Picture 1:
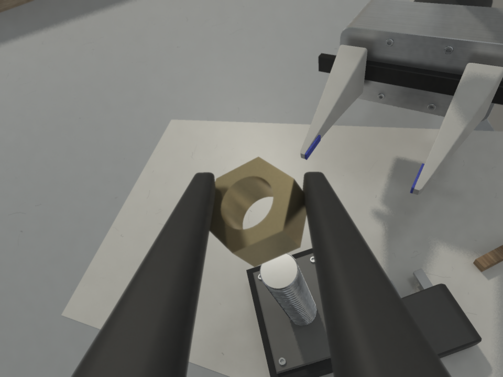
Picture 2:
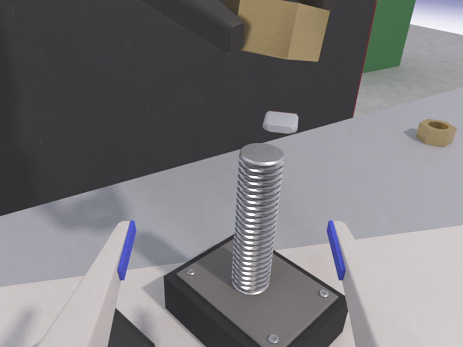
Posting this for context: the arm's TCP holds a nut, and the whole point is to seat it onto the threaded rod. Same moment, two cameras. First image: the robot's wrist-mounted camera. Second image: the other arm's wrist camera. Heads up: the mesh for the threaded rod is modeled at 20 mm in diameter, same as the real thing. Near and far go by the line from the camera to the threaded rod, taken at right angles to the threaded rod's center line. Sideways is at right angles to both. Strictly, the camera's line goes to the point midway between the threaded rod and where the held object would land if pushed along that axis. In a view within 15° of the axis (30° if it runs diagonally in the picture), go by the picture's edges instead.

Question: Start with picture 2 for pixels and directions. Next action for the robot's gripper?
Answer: Tilt the nut's tail end 6 deg left and 10 deg towards the camera, pivoting on its lower end. Move the nut 1.4 mm right and 5.2 mm away from the camera. Then slide it straight on.
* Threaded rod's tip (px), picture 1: (278, 269)
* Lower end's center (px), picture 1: (266, 220)
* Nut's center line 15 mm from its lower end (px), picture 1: (248, 204)
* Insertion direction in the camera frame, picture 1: [0.27, 0.55, 0.79]
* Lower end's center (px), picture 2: (267, 52)
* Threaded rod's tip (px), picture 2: (262, 152)
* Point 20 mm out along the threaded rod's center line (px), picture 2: (266, 108)
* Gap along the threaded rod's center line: 43.4 mm
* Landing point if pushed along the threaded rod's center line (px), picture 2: (258, 157)
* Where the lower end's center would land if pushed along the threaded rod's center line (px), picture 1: (286, 262)

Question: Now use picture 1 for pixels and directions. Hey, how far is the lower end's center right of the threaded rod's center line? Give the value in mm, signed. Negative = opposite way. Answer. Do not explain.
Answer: 5.3

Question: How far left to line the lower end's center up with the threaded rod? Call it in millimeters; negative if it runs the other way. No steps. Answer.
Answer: 5.3
